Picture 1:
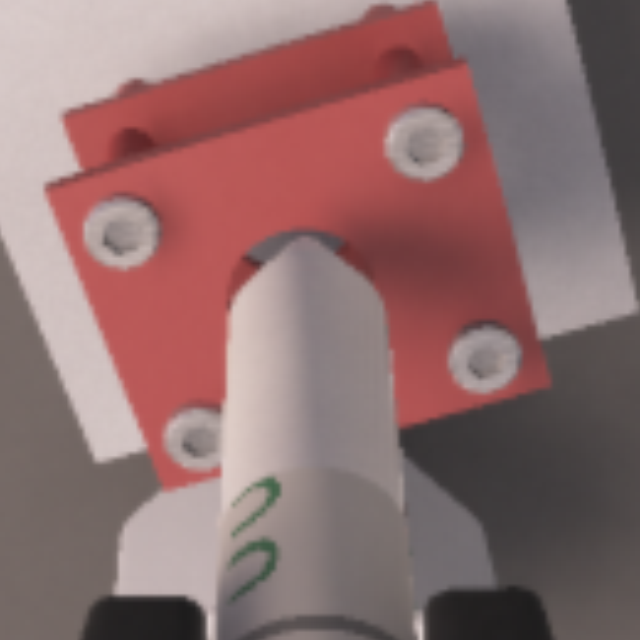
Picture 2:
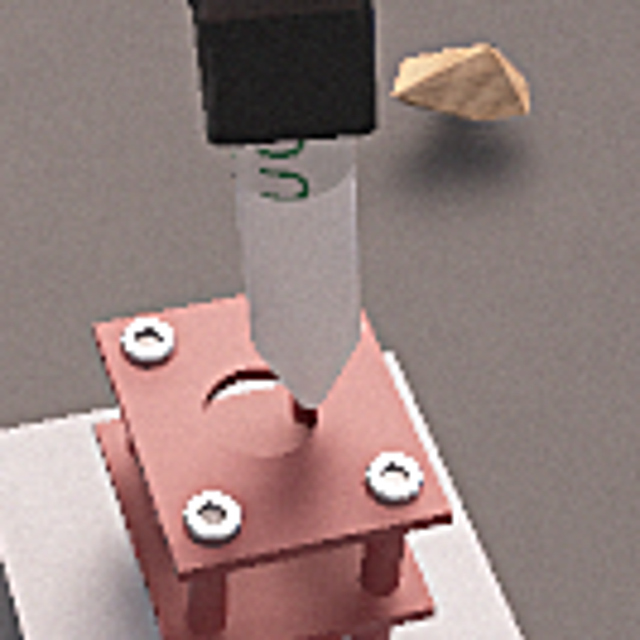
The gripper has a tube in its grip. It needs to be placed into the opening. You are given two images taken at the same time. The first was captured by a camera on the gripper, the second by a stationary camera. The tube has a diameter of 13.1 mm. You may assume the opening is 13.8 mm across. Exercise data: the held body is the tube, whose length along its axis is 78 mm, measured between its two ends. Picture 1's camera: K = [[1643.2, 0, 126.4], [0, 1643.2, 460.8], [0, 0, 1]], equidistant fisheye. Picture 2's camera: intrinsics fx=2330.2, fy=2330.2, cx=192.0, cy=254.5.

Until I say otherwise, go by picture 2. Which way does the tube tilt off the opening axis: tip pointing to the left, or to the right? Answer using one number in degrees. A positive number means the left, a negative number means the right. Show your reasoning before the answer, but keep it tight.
Tip at (311, 398)
30 mm back along its center line: (297, 217)
If it were straight, that would be at (328, 224)
The difference has a component of 31.2 px to the left
At about 9.03 px/mm, that's 31.2 / 9.03 = 3.5 mm
Its rear end leans asin(3.5 / 30) = 7° that way, so its tip points to the right
Answer: -7
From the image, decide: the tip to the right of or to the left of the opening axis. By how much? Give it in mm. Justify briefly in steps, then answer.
Tip at (311, 398), opening at (261, 411)
Gap along the axis ≈ 2.8 mm
Pushed straight in, it lands at (309, 413)
Its miss has a component of 48.2 px to the right
Scale that way ≈ 8.28 px/mm
Offset = 48.2 / 8.28 = 5.8 mm
Answer: Right, 5.8 mm
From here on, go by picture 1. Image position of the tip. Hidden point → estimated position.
(305, 252)
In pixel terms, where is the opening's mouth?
(301, 298)
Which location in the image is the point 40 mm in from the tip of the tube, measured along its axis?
(313, 552)
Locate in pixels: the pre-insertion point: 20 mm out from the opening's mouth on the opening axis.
(314, 406)
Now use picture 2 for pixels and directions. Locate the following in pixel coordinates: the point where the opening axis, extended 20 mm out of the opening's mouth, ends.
(269, 300)
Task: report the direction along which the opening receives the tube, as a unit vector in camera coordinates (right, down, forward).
[-0.03, 0.69, 0.73]
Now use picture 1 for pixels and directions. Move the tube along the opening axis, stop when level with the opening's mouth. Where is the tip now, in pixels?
(303, 239)
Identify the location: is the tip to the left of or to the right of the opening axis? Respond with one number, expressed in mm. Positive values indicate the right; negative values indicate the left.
0.8
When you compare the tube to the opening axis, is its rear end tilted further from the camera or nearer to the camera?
Further
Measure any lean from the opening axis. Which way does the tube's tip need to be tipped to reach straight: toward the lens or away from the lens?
Away from the lens, by 6°.
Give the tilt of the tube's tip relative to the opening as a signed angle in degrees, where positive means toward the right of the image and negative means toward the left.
+3°
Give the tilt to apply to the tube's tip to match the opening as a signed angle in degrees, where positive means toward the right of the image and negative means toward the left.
-3°
